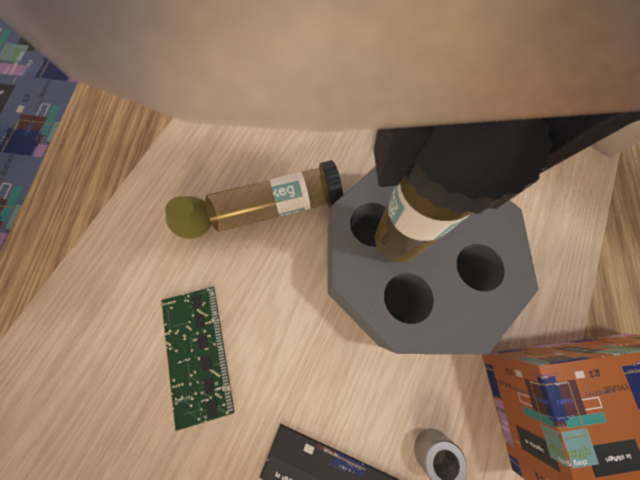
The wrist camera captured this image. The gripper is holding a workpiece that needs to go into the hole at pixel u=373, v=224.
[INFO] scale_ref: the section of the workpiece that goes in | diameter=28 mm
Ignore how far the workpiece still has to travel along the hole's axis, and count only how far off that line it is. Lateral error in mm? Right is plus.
13 mm

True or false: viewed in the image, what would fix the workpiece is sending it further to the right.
False

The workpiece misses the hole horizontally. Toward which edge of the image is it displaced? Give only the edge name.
right

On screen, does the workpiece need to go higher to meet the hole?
Yes

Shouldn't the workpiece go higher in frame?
Yes

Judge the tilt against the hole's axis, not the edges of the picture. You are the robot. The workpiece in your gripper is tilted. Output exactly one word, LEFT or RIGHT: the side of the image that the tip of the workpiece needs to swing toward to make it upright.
LEFT

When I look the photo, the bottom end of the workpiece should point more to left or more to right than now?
left
